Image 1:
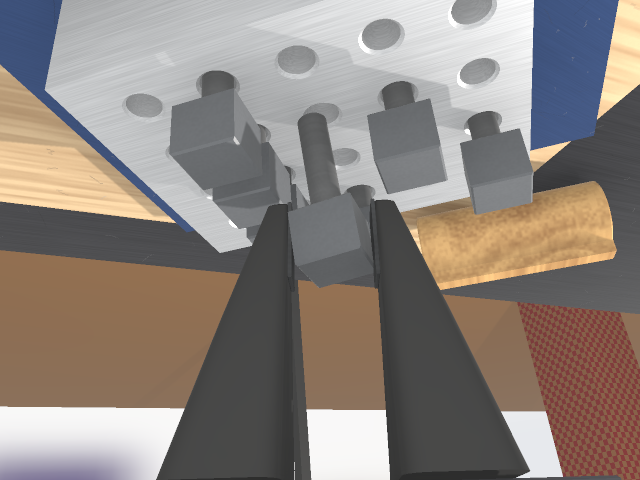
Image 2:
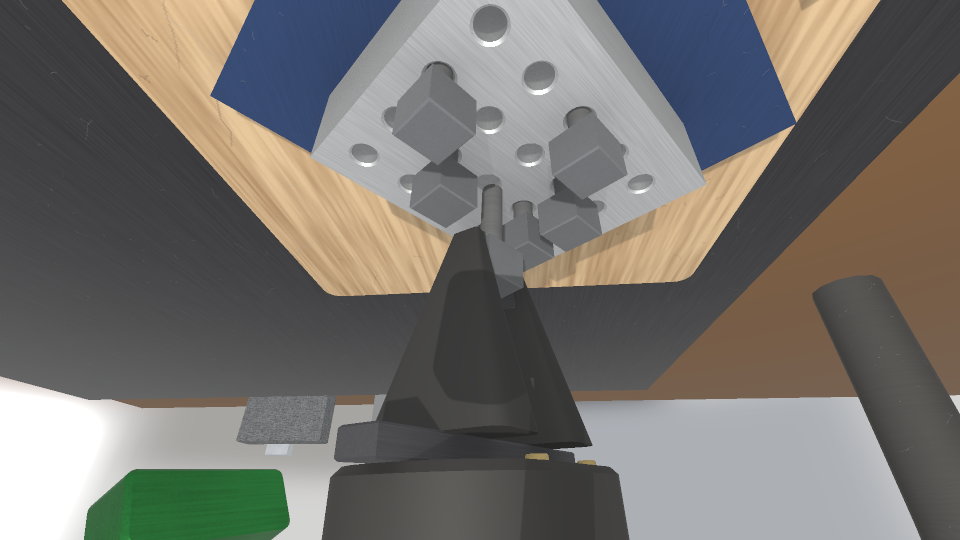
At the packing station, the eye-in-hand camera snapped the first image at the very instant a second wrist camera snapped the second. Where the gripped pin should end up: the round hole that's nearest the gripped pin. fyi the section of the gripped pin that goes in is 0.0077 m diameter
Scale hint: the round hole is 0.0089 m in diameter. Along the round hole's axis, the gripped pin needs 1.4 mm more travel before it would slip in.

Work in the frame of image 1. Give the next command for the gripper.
Tilt the gripped pin's tail end 4° left, pivoting on its tip. Move the gripped pin 2.9 mm right. Then guide it straight in.
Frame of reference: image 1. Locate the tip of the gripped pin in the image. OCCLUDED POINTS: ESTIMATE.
x=311, y=122
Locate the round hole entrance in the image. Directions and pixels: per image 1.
x=322, y=116
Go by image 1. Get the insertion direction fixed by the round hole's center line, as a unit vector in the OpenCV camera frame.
[-0.08, -0.88, 0.48]
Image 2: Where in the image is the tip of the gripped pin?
x=492, y=191
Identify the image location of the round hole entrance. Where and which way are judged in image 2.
x=487, y=184
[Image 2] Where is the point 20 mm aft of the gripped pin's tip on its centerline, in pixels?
x=491, y=232
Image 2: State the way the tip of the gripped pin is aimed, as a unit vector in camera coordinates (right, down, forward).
[0.04, -0.82, 0.57]
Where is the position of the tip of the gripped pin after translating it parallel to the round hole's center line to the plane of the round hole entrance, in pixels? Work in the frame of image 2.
x=492, y=188
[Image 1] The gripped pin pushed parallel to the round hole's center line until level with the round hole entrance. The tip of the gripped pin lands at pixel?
x=311, y=118
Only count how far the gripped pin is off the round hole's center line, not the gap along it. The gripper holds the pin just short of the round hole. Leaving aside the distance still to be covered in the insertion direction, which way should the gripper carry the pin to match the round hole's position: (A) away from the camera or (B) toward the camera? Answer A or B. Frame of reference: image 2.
B
